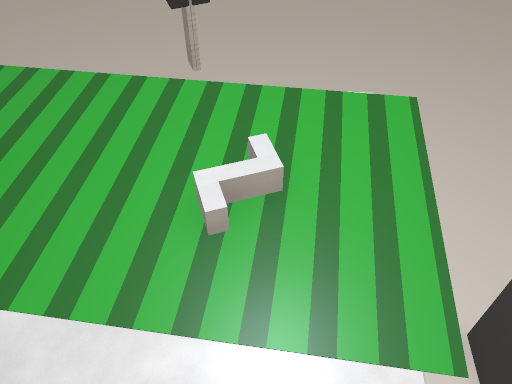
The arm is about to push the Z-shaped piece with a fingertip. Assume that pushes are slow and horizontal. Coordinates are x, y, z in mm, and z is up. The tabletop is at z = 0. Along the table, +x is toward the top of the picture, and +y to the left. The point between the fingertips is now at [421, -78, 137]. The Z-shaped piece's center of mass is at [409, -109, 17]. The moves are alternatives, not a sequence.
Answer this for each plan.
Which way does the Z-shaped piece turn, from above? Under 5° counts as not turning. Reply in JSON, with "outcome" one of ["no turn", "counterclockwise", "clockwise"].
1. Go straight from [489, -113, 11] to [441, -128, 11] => {"outcome": "clockwise"}
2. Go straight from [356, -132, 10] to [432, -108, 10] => {"outcome": "counterclockwise"}
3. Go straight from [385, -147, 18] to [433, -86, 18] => {"outcome": "counterclockwise"}
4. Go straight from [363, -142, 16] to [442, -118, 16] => {"outcome": "counterclockwise"}
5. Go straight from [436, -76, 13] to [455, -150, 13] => {"outcome": "clockwise"}
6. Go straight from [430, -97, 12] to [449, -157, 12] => {"outcome": "clockwise"}
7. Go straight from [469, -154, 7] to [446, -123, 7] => {"outcome": "counterclockwise"}
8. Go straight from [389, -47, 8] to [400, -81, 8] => {"outcome": "no turn"}
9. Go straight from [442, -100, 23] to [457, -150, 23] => {"outcome": "clockwise"}
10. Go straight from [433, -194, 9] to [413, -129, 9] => {"outcome": "no turn"}
